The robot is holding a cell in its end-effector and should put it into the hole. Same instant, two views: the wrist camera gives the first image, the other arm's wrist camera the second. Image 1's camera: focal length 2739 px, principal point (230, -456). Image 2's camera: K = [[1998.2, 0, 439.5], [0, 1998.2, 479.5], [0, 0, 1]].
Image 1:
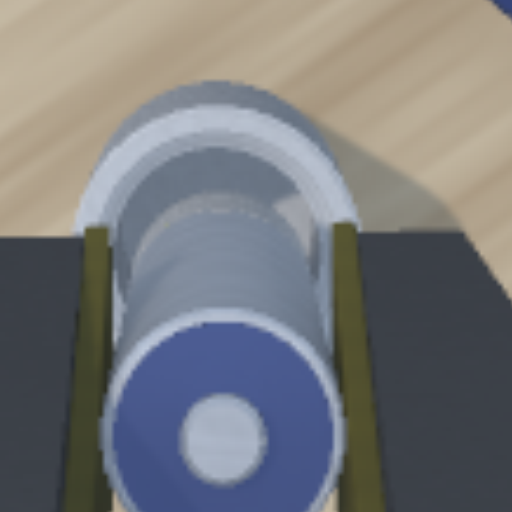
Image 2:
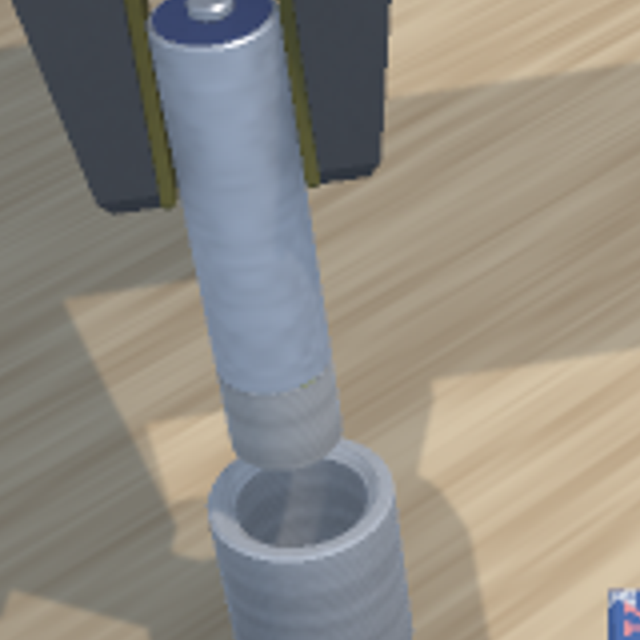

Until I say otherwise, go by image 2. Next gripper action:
It's lined up and straight, so slide it straight in.
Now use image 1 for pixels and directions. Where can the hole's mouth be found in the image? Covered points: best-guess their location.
(216, 257)
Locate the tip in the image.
(220, 281)
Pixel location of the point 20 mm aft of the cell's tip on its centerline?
(221, 340)
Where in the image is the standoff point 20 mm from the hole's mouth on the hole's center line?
(217, 309)
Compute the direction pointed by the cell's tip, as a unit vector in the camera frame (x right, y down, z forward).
[-0.01, 0.12, 0.99]
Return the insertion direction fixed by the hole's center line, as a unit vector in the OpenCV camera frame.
[-0.01, 0.11, 0.99]
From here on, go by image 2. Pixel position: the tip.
(287, 436)
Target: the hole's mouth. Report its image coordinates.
(299, 493)
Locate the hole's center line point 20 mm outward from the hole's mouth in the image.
(270, 326)
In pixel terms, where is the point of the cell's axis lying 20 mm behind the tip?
(256, 261)
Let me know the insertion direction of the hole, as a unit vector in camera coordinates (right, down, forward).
[0.08, 0.74, 0.67]
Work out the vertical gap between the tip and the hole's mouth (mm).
6.8
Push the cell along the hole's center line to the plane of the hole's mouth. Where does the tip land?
(297, 490)
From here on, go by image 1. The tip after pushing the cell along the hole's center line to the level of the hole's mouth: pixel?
(220, 265)
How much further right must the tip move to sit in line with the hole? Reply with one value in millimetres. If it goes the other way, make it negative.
-0.2
